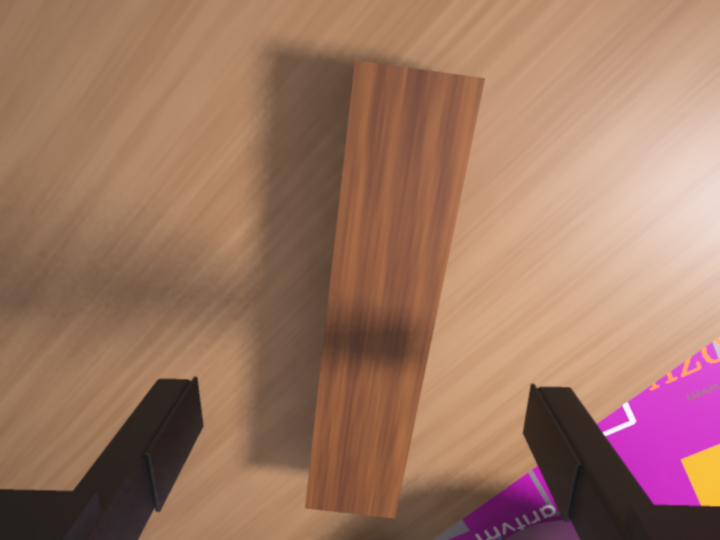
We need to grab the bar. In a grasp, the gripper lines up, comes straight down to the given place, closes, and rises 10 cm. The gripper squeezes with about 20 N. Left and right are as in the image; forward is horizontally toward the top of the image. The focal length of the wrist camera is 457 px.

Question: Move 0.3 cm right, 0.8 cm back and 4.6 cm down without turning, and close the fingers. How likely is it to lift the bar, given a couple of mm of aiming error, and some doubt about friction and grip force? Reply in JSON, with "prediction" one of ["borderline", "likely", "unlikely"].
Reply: {"prediction": "likely"}

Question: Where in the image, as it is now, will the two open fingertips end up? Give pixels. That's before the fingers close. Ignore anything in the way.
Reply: (251, 346) and (494, 351)
